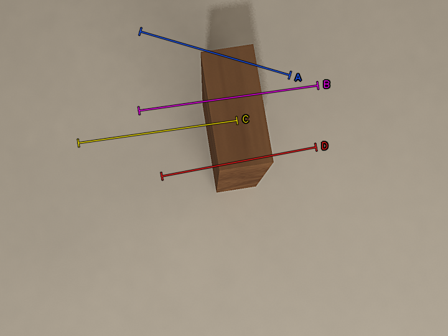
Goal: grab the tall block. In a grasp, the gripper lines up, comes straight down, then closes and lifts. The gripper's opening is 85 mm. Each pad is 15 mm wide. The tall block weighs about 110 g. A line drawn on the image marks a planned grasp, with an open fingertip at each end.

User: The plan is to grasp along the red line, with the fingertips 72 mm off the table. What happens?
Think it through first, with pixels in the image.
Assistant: Open fingertips: (161, 176) and (315, 147)
Way in: clear.
The fingers overlap it by 44 mm from their tips.
Width at the pads: 26 mm
Once gripped, the pads press on it head-on.
Weight: about 110 g
Center of mass: (232, 128), 21 mm horizontally from the middle of where it's gripped
The pads can hold that.
Answer: It's held firmly, and lifts cleanly.
